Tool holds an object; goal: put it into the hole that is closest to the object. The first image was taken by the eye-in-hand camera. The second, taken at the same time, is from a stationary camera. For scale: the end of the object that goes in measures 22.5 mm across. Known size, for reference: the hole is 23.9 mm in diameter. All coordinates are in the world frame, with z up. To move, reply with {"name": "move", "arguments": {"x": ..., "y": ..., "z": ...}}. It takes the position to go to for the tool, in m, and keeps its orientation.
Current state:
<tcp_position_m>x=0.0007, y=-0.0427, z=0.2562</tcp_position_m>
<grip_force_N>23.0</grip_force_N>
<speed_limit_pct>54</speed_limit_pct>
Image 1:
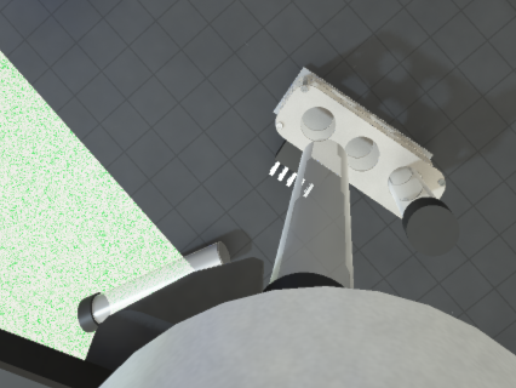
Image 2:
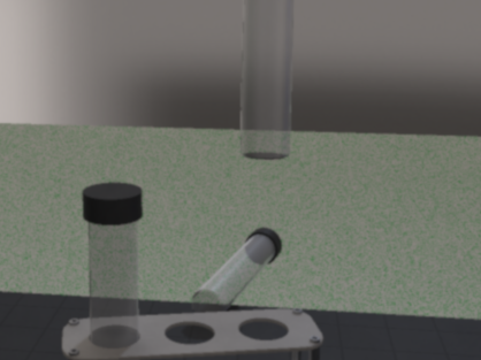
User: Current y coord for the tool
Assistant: -0.0427 m
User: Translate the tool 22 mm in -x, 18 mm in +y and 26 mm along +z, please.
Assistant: {"name": "move", "arguments": {"x": -0.0213, "y": -0.0247, "z": 0.2822}}
